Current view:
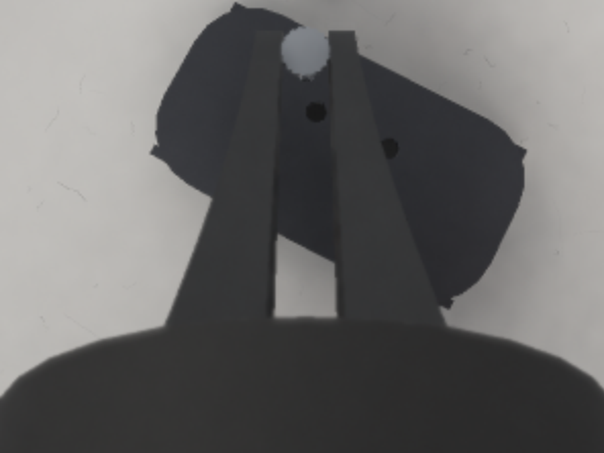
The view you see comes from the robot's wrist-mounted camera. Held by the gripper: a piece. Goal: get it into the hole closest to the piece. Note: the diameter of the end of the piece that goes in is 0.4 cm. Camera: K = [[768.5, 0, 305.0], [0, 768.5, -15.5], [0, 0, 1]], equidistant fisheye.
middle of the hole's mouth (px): [316, 111]
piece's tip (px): [306, 73]
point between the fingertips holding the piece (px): [305, 43]

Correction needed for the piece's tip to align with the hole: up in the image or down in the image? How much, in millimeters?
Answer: down, 3.9 mm

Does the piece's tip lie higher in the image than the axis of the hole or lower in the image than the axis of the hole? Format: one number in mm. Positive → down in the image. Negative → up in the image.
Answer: -3.9

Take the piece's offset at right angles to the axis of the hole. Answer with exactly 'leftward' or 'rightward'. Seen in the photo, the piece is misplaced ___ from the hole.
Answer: leftward
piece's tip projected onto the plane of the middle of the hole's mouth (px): [308, 97]

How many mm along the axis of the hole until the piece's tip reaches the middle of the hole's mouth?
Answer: Can't tell exactly when looking along the axis: about 23 to 45 mm. A side view would help.
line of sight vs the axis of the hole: 7 degrees
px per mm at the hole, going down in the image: 3.7

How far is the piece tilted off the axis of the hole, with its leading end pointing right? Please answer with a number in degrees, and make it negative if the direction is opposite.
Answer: 0

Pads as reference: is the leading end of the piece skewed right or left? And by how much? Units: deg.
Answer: 0 degrees
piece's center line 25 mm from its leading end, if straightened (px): [304, 50]
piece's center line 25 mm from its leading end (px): [305, 51]
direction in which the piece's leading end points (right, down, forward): [0.01, 0.28, 0.96]
